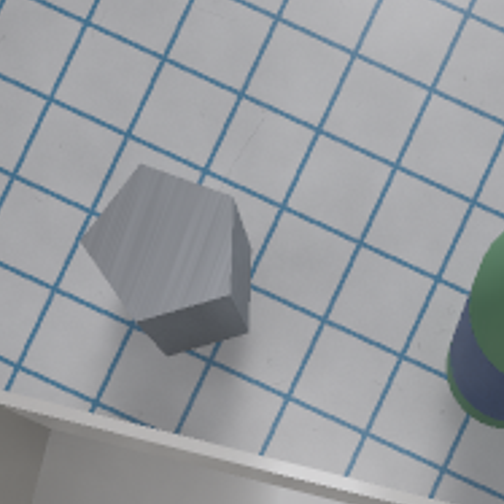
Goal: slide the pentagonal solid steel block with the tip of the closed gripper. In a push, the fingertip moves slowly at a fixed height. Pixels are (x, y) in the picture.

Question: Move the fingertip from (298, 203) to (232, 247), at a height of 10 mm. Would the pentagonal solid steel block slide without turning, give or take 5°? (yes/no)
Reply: yes
